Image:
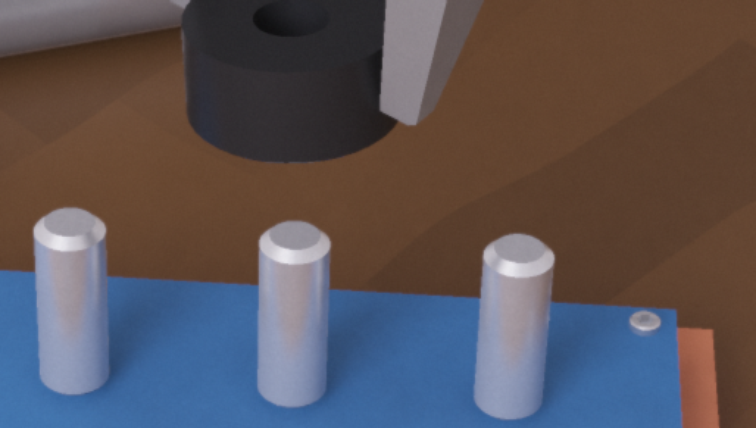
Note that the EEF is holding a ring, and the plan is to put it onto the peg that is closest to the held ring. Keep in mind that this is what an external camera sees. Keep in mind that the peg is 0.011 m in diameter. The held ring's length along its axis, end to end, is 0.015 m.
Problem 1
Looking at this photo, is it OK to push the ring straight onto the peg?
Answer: No. Swing the ring's rear end 3° right and 2° closer to the camera, pivoting on its bottom. Move the ring 0.0025 m closer to the camera. Then push it straight on.
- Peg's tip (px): (295, 235)
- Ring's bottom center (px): (294, 108)
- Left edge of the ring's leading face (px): (186, 110)
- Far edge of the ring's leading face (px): (296, 55)
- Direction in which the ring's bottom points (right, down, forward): [-0.01, 0.82, 0.57]
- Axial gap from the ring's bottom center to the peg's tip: 0.0217 m
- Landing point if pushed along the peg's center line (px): (292, 226)
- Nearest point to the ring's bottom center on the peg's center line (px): (297, 117)
